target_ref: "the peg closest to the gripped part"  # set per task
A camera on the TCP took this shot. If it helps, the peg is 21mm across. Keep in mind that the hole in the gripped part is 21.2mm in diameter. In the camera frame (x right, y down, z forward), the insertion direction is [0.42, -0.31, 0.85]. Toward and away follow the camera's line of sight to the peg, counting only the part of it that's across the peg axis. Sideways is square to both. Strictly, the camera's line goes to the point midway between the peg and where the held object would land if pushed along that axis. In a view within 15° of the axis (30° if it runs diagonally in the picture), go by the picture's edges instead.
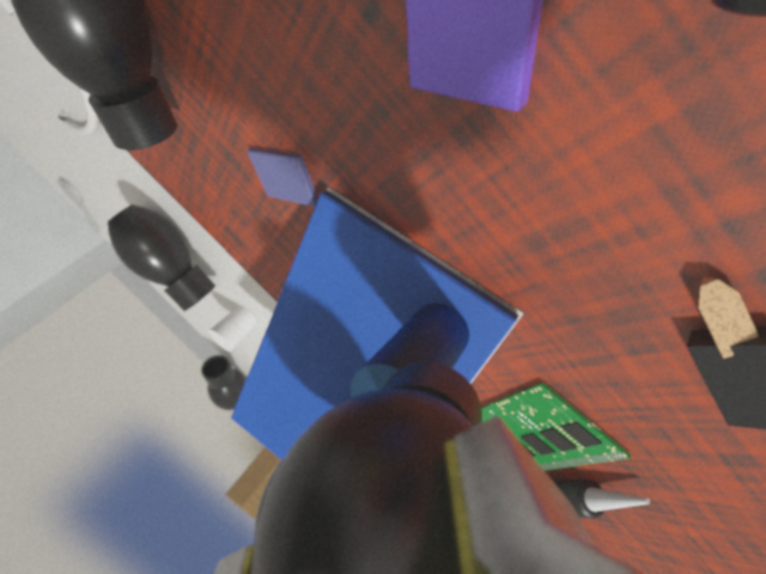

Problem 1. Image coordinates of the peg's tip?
x=385, y=400
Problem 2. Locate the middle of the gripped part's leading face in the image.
x=429, y=411
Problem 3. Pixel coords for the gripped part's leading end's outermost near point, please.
x=458, y=371
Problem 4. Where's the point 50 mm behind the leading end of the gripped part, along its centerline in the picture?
x=373, y=545
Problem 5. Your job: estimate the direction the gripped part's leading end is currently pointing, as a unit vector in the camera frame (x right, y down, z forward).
[0.25, -0.12, 0.96]
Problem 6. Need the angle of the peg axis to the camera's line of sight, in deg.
41 degrees
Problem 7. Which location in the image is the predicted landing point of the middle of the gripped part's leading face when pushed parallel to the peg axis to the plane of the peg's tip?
x=434, y=403
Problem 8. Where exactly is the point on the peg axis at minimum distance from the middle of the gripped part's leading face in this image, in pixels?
x=379, y=407
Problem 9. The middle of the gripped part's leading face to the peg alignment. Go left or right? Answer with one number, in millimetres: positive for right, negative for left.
-11
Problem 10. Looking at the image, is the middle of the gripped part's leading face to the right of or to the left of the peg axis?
Right
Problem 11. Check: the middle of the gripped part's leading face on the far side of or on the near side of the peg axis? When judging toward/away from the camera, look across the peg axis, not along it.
Near side
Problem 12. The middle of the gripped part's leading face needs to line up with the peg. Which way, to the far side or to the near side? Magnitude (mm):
Far side, 9 mm
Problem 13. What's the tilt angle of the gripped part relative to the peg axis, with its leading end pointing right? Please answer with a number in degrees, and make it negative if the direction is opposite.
-2
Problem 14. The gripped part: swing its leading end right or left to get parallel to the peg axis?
Right
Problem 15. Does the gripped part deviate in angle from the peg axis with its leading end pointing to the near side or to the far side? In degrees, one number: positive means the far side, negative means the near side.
16
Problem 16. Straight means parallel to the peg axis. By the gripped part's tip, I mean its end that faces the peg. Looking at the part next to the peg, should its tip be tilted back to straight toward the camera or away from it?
Its tip should be tilted back toward the camera.
